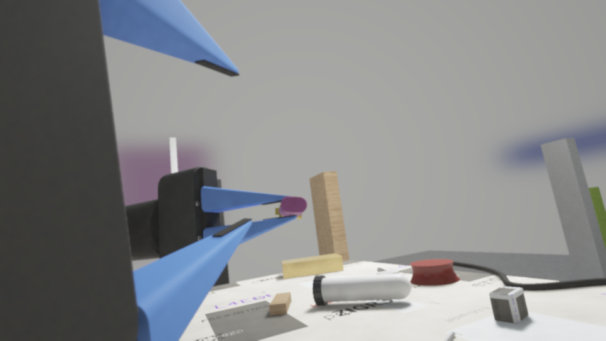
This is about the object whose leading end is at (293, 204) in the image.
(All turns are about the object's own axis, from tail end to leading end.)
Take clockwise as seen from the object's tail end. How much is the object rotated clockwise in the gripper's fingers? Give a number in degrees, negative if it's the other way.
-8
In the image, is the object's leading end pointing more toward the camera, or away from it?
Toward
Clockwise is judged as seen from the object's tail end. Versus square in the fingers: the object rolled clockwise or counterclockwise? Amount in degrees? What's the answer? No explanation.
Counterclockwise, 8°
